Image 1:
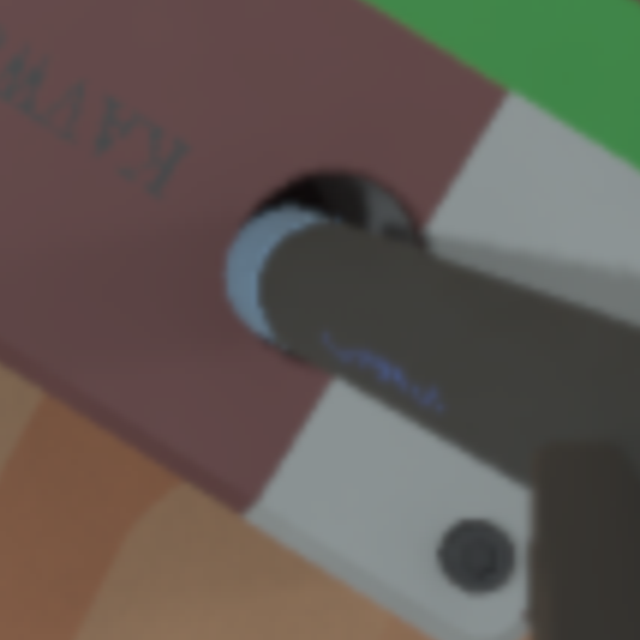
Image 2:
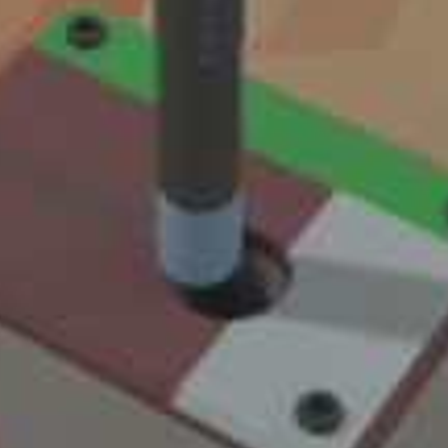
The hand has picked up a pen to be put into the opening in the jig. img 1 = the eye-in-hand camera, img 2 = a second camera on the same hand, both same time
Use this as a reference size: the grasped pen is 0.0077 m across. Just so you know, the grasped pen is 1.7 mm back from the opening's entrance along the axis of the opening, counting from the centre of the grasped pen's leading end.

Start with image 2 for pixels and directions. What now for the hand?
Shift the pen 3.1 mm right. Then slide it straight in.
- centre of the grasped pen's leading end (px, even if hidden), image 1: (288, 274)
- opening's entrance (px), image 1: (334, 269)
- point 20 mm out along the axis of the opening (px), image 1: (408, 300)
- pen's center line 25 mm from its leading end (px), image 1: (377, 315)
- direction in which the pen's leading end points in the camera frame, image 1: [0.02, 0.03, 1.00]
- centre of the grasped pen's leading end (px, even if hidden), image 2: (199, 260)
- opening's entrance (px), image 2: (231, 271)
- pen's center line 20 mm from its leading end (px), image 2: (199, 117)
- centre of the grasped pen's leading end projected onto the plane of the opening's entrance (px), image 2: (199, 271)
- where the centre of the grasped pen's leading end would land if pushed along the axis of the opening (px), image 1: (282, 271)
